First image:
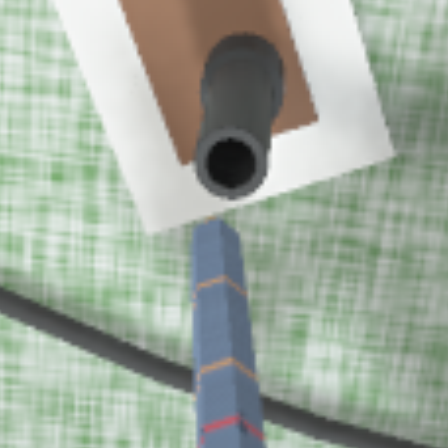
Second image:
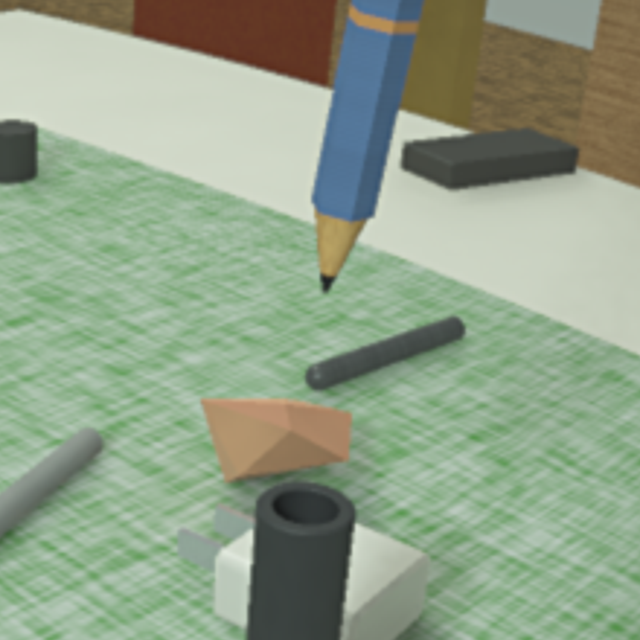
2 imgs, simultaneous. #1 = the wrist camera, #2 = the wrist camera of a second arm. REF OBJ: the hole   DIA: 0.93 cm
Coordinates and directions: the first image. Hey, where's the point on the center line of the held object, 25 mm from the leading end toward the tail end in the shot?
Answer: [217, 274]
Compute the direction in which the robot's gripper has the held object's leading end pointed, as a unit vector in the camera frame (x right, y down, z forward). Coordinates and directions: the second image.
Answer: [-0.20, 0.77, 0.60]
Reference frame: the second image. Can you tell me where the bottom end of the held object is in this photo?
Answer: [324, 291]
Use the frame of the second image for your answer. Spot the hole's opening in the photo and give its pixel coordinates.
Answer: [306, 505]
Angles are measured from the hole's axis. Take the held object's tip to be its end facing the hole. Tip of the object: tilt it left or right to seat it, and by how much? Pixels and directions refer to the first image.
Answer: Right by 5°
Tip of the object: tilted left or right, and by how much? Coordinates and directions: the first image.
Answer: Left by 5°
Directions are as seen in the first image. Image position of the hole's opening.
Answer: [231, 163]
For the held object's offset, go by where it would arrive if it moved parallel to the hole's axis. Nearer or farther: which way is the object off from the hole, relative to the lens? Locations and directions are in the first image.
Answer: Nearer
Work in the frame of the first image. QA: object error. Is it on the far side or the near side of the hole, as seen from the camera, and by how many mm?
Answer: Near side, 1.1 mm
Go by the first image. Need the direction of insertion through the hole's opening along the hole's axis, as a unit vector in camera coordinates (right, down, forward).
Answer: [0.02, -0.56, 0.83]
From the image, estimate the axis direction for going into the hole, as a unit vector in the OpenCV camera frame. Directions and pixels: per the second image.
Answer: [-0.12, 0.80, 0.59]
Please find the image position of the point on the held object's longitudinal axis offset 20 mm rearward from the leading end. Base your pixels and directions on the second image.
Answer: [355, 146]
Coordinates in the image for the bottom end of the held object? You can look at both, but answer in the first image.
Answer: [212, 217]
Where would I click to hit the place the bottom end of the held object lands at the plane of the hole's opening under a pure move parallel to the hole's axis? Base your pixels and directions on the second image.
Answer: [303, 498]
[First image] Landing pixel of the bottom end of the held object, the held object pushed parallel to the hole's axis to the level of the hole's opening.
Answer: [222, 156]
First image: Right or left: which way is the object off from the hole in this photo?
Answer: It's off to the left.
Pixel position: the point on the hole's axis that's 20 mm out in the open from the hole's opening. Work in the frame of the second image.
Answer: [320, 375]
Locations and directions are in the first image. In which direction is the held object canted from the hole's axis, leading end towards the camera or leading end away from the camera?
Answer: away
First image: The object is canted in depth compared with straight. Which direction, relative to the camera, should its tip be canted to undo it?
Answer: Toward the camera
